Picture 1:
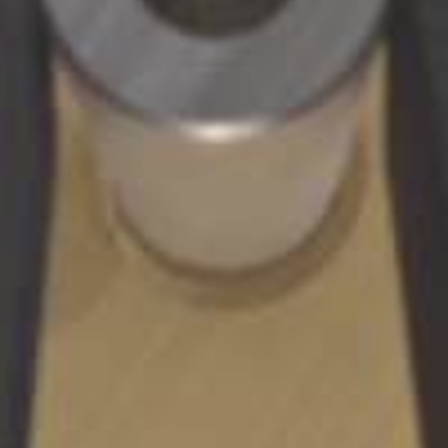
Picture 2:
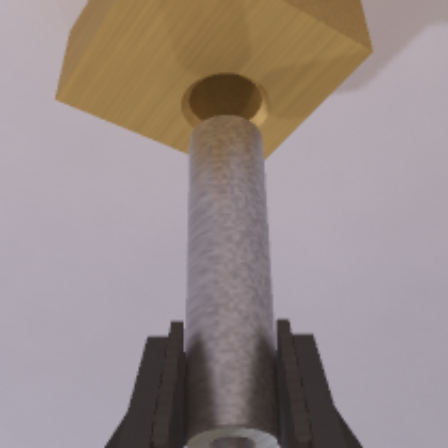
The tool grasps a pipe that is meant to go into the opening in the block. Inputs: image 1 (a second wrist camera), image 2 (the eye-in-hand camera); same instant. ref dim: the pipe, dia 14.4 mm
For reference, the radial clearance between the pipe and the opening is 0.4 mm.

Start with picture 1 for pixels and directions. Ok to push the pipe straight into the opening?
Yes. It's lined up and straight, so push it straight in.
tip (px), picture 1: (224, 145)
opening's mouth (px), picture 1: (224, 161)
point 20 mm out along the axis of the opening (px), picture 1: (223, 118)
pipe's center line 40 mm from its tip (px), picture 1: (219, 39)
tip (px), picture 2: (226, 141)
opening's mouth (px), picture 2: (225, 106)
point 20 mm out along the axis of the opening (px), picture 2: (226, 179)
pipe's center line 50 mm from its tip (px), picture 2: (230, 372)
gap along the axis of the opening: 10.4 mm
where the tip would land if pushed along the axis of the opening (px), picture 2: (225, 105)
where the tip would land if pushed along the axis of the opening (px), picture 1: (224, 166)
